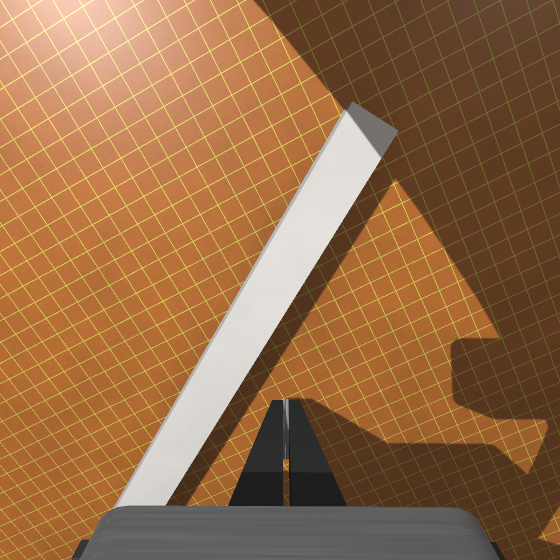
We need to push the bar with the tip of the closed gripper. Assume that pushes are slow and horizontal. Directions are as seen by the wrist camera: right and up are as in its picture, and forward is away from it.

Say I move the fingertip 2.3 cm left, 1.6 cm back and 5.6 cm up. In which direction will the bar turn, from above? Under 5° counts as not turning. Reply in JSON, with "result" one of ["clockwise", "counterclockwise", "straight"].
{"result": "counterclockwise"}
